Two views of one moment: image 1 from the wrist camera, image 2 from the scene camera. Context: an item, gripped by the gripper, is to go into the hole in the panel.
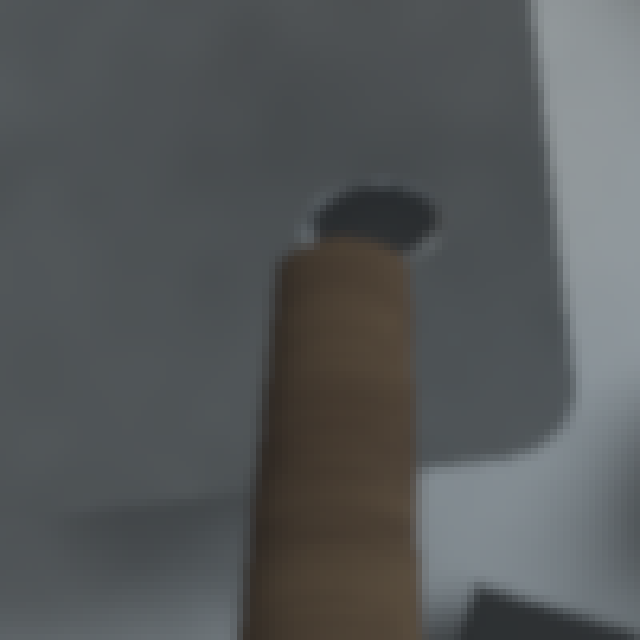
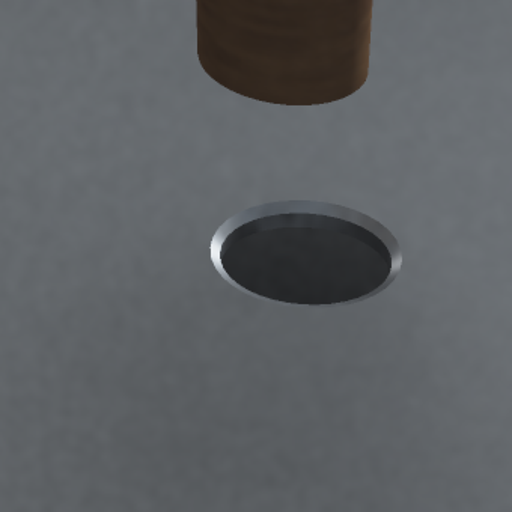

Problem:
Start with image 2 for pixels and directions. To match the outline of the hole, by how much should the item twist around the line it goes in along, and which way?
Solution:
Anticlockwise, 8°.
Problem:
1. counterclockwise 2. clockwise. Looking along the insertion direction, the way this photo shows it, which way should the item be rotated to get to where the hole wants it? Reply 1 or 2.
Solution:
1
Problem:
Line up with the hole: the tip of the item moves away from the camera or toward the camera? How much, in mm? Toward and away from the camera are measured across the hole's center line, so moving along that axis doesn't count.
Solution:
toward, 4.0 mm
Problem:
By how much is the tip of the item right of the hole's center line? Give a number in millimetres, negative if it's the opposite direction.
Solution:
-2.8
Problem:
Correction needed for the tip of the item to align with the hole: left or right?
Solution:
right
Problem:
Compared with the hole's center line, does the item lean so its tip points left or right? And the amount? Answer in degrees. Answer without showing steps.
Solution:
right, 1 degree
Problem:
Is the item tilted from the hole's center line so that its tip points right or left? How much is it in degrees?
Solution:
right, 1 degree
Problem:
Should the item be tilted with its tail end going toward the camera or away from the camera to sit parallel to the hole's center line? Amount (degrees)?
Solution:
away, 1 degree
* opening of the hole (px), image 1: (373, 226)
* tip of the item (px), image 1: (342, 273)
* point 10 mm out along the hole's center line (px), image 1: (374, 261)
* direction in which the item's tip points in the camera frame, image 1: [0.01, -0.33, 0.94]
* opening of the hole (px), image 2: (305, 253)
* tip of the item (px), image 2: (282, 62)
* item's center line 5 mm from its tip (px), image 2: (283, 26)
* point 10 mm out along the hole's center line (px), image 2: (310, 189)
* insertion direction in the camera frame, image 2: [0.07, 0.49, 0.87]
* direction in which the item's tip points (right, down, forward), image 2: [0.09, 0.47, 0.88]
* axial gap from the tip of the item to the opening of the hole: 21.7 mm
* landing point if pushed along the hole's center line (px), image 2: (274, 211)
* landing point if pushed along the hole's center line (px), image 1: (342, 195)
